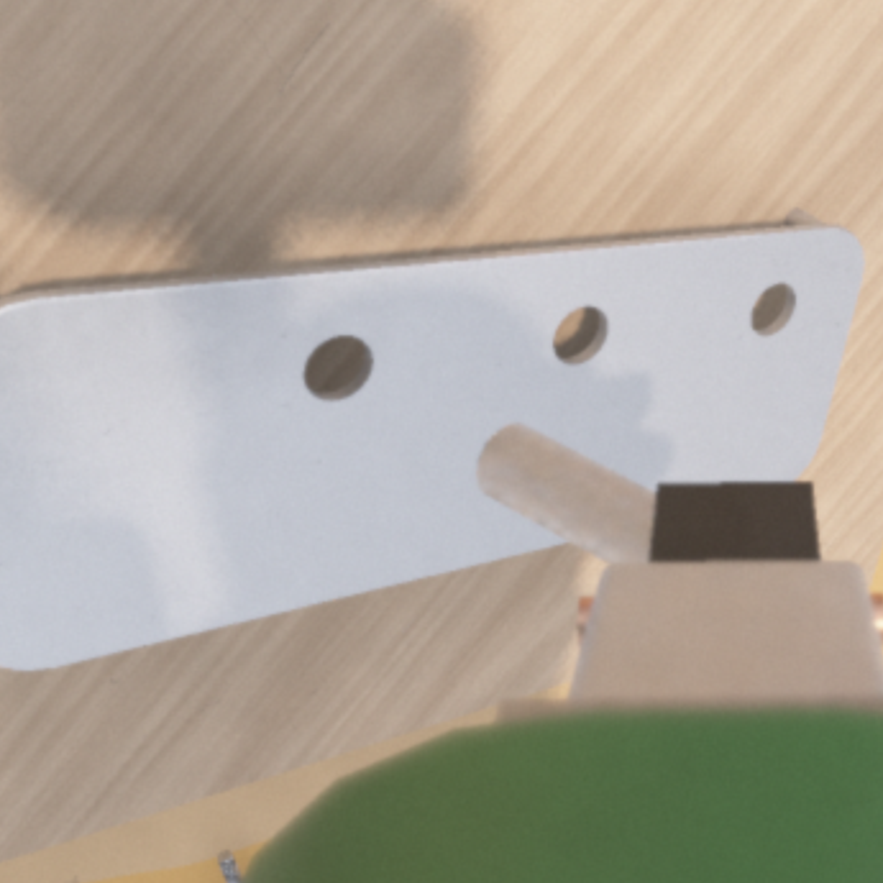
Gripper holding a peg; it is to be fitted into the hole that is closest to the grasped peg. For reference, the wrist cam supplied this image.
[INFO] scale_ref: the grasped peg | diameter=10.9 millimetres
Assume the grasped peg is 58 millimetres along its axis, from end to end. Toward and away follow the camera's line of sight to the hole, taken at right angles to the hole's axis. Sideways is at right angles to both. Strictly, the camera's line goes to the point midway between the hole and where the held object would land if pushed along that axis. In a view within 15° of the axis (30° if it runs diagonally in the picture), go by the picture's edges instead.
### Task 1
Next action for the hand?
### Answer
Swing the peg's back end 13° toward the bottom of the picture and 8° to the near side, pivoting on its tip. Shift the peg 7.2 mm toward the bottom of the picture and 1.1 mm to the near side. Then slide it straight in.
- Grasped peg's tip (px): [499, 456]
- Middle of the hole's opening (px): [338, 368]
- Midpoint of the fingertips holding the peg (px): [736, 575]
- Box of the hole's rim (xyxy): [303, 335, 373, 401]
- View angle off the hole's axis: 37°
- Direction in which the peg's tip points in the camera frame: [-0.79, -0.38, 0.48]
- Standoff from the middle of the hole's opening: 36.7 mm
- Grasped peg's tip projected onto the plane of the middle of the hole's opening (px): [378, 339]
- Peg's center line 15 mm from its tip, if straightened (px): [557, 512]
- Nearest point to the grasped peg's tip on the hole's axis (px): [456, 489]
